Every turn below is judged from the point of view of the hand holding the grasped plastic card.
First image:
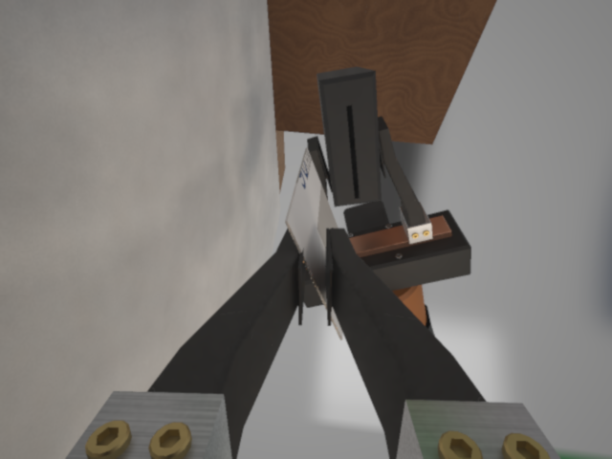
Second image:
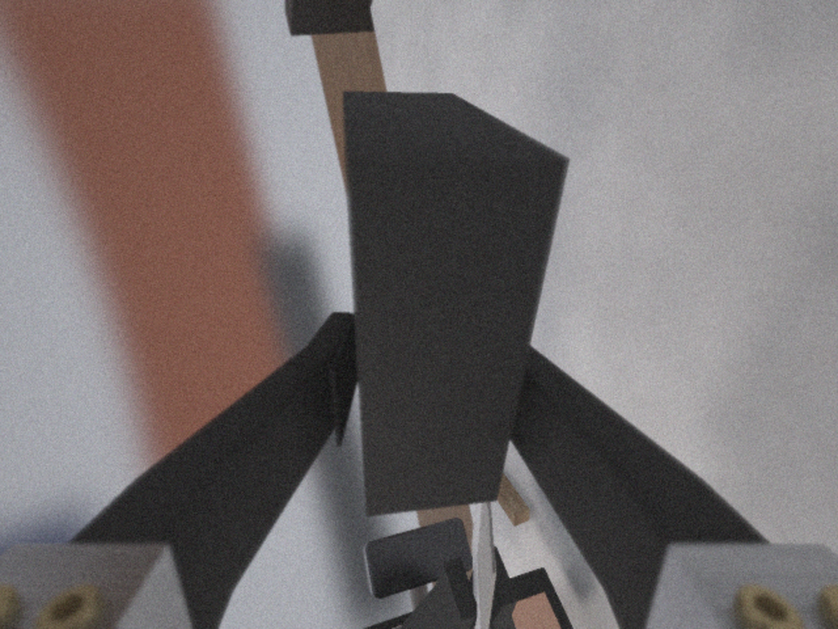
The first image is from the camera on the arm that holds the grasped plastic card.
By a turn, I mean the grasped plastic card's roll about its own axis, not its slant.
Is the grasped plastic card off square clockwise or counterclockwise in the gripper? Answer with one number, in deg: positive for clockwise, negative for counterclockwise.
-21
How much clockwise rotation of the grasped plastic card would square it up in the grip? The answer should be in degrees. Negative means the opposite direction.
21
